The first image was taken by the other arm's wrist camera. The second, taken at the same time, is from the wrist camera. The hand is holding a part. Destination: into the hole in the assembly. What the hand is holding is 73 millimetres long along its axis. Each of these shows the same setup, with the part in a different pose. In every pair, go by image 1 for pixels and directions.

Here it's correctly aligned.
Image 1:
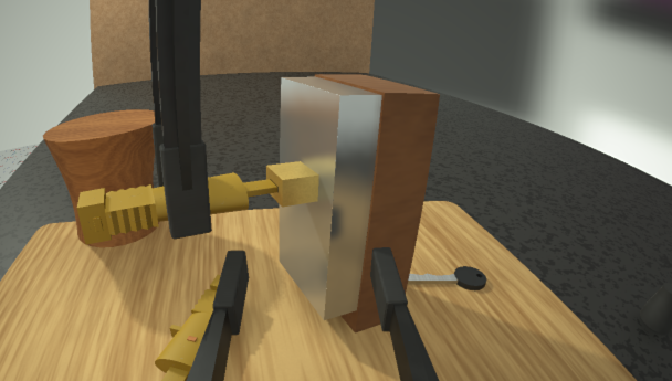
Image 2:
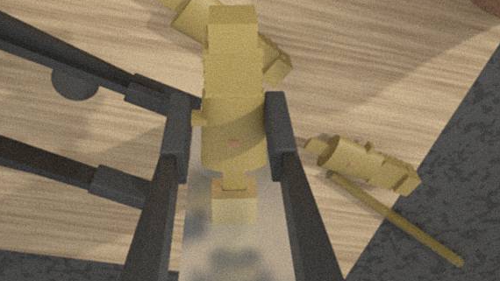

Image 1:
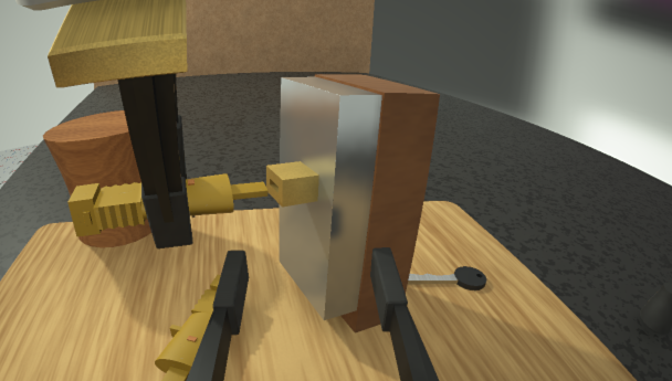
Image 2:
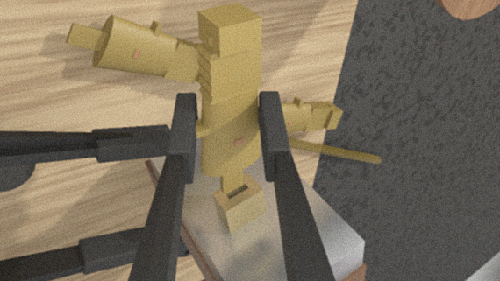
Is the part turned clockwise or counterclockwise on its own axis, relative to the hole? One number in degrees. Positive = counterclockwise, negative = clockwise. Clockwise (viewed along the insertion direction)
-1.3
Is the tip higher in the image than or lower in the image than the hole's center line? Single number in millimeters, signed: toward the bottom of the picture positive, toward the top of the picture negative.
0.8
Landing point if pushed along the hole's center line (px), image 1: (275, 187)

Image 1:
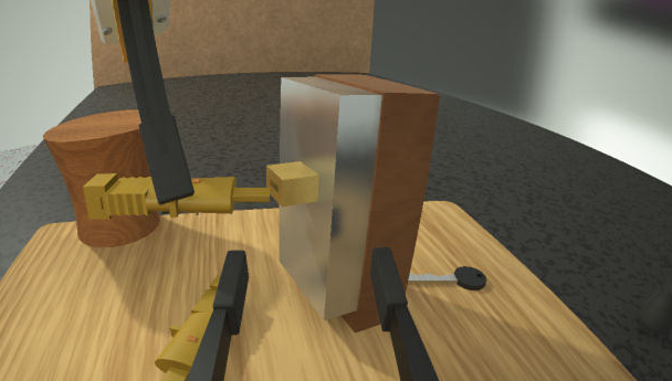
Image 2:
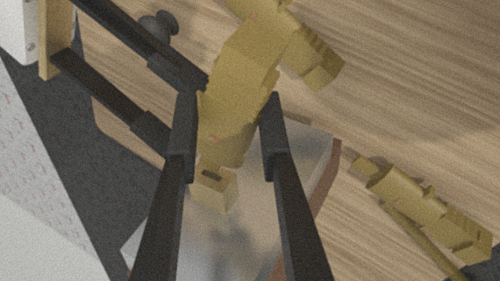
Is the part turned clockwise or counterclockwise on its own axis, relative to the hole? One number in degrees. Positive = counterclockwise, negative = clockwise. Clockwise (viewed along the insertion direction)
1.2
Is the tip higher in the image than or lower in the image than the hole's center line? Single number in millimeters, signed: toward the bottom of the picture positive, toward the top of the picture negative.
3.2
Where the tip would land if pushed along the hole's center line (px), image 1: (276, 193)

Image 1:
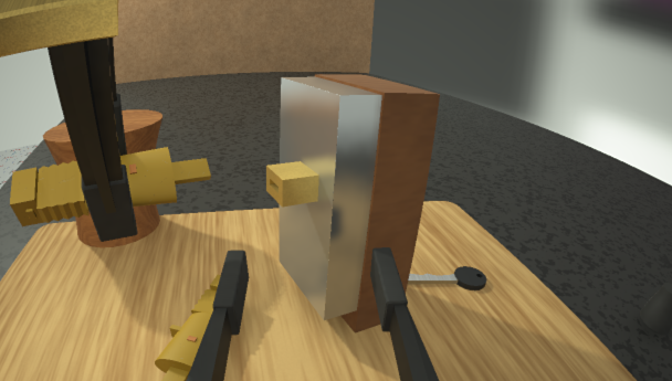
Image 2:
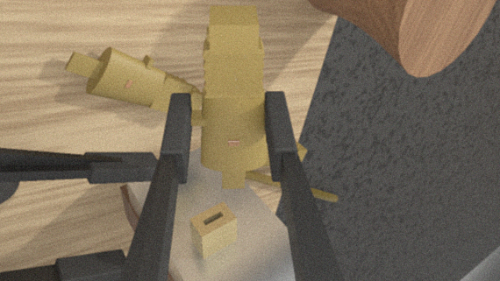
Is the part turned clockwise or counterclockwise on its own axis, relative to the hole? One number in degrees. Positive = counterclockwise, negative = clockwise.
-31.8
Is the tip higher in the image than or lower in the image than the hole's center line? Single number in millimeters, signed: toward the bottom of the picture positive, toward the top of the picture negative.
-9.9
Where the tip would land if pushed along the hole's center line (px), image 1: (269, 160)
